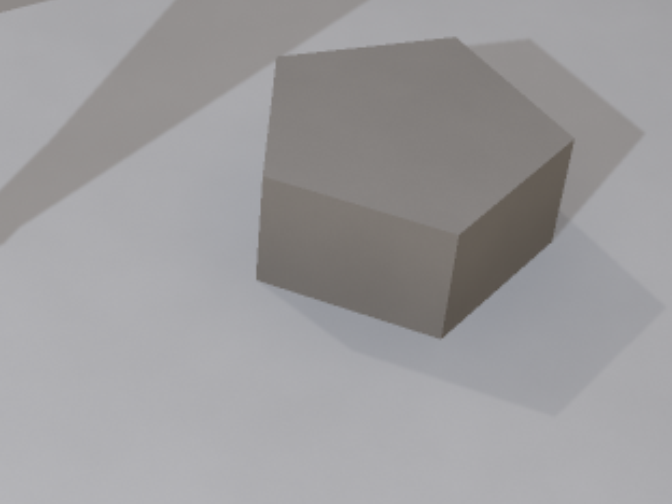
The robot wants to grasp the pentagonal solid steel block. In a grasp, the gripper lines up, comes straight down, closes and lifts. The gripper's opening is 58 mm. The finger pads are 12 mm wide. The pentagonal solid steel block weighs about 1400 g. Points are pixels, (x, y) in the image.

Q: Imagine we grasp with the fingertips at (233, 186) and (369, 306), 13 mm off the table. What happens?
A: It slips out as the fingers close.
